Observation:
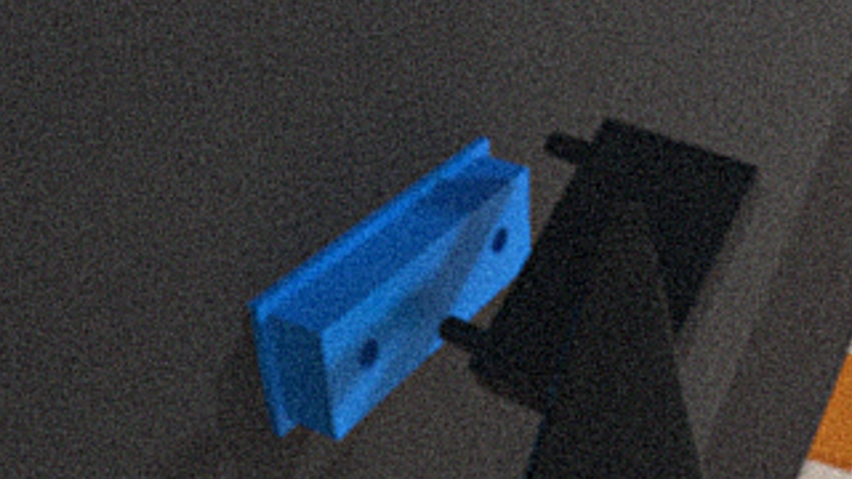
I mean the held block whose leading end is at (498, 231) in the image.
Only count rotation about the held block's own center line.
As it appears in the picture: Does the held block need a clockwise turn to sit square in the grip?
yes
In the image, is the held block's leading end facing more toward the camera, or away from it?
away
